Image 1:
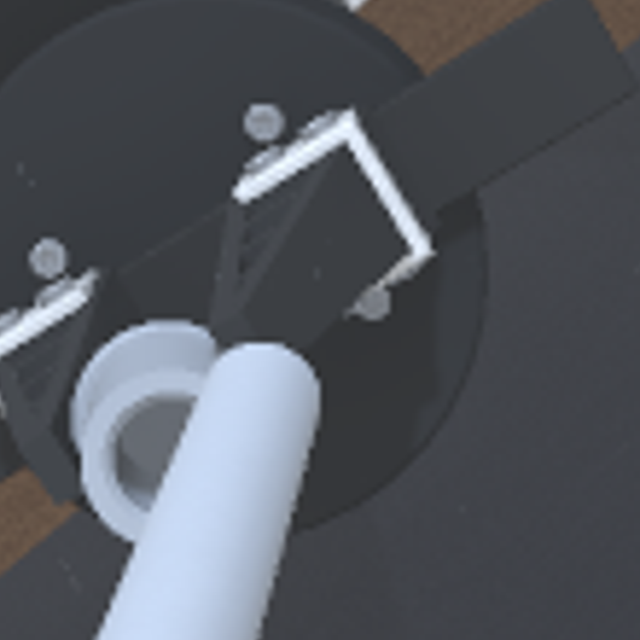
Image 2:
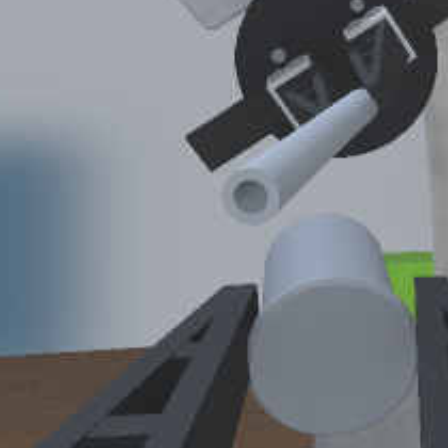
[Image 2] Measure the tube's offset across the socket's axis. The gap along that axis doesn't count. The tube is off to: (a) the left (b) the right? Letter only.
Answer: a

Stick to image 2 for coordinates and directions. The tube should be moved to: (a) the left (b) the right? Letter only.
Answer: b

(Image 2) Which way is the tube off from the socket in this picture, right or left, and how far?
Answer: Left, 11 mm

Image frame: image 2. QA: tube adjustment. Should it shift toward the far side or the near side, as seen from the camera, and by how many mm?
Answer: Far side, 3 mm

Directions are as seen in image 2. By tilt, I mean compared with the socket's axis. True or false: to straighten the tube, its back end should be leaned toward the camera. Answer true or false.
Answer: true

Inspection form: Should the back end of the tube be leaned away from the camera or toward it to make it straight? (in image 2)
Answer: The back end should be leaned 4° toward the camera.

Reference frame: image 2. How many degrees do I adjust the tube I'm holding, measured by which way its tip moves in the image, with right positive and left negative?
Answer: 14°

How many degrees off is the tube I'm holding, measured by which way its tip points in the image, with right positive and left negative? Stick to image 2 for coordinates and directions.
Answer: -14°
